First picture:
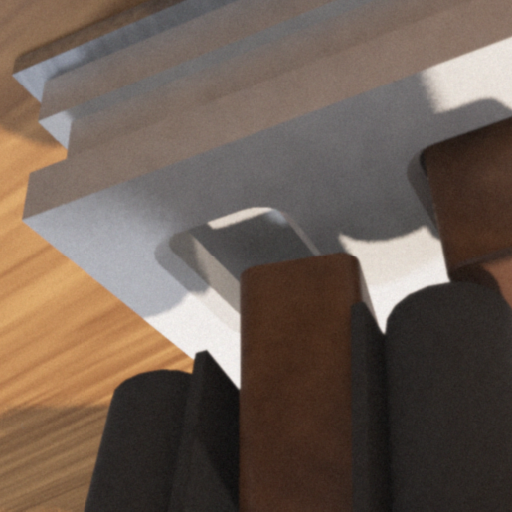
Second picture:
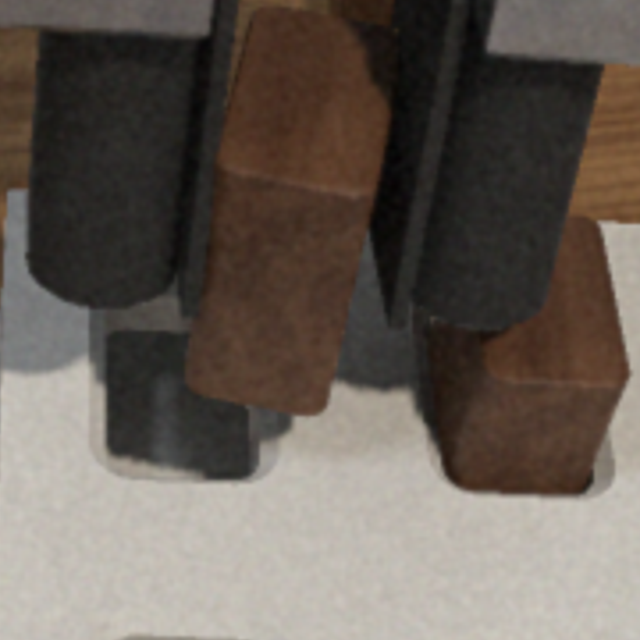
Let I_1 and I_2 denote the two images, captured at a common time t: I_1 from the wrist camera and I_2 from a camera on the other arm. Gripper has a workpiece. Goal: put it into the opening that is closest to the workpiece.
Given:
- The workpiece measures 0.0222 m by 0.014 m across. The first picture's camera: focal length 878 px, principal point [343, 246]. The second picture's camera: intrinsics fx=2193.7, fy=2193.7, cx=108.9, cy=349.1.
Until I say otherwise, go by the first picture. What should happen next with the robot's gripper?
Roll the workpiece 12 degrees counterclockwise, as seen from its rear end. Shift the workpiece 7.0 mm left and 4.0 mm to the far side. Then push it straight in.

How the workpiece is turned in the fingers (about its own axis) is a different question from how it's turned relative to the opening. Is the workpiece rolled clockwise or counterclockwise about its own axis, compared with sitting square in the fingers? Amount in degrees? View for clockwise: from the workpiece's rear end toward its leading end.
Clockwise, 12 degrees

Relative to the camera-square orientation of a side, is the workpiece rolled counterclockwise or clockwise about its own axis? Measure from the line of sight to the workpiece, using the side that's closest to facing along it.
Counterclockwise
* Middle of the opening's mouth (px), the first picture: [258, 278]
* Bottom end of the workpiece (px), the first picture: [315, 307]
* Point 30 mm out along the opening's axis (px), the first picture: [266, 501]
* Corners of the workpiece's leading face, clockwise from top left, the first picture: [234, 267], [356, 247], [385, 342], [281, 358]
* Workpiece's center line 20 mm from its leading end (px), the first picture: [324, 462]
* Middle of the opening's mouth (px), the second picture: [182, 374]
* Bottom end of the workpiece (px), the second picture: [271, 322]
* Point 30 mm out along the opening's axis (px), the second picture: [217, 163]
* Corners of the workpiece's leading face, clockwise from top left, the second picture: [221, 229], [357, 256], [324, 423], [179, 393]
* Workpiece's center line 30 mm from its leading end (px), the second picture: [311, 100]
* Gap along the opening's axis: 7.6 mm
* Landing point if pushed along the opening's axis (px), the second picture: [260, 372]
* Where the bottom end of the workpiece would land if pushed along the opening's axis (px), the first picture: [311, 257]

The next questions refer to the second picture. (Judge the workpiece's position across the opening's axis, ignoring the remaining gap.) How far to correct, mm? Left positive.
7.7 mm

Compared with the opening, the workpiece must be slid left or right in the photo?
Left
